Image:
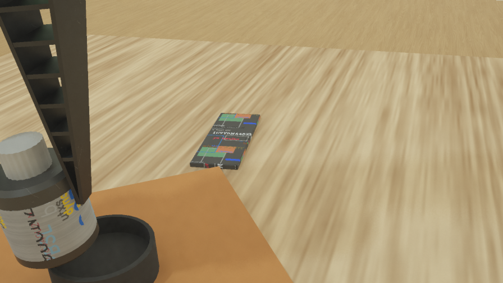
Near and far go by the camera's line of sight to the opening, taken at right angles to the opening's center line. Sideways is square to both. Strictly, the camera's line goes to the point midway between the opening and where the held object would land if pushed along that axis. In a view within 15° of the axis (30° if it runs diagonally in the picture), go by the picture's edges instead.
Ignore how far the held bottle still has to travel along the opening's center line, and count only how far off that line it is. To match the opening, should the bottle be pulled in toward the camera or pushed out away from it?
Pushed out
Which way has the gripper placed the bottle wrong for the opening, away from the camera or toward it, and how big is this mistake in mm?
Toward the camera, 3.4 mm.
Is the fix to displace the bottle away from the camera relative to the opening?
Yes
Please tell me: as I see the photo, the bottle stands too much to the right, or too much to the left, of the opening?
Too much to the left
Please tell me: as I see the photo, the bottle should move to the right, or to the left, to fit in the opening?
To the right
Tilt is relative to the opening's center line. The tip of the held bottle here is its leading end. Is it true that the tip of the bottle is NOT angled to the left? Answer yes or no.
yes
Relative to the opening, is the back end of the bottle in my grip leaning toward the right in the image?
No
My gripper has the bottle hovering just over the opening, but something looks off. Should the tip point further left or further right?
Further left.
